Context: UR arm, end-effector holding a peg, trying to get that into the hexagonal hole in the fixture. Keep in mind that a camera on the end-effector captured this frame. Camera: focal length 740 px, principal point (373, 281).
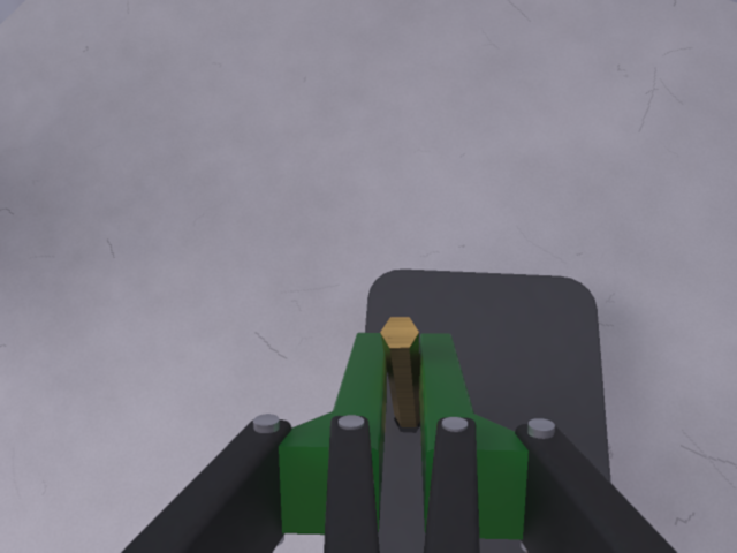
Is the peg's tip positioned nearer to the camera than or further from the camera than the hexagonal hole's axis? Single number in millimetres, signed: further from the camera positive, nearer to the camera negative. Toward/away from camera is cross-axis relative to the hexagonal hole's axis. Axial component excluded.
1

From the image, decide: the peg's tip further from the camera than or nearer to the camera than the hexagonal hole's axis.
Further

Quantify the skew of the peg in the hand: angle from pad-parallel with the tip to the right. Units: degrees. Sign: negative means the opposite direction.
3

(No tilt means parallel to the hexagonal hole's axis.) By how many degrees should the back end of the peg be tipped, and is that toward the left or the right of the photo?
3°, toward the right.

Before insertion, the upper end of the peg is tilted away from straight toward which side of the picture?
Left
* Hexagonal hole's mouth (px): (408, 419)
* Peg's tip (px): (408, 414)
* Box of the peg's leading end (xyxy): [395, 402, 422, 427]
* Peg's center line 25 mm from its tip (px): (405, 383)
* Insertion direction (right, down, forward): [0.03, 0.47, 0.88]
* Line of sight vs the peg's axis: 18°
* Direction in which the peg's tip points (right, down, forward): [0.08, 0.48, 0.88]
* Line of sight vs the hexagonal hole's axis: 17°
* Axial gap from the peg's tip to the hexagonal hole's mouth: 2 mm
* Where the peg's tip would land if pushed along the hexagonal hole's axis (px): (408, 417)
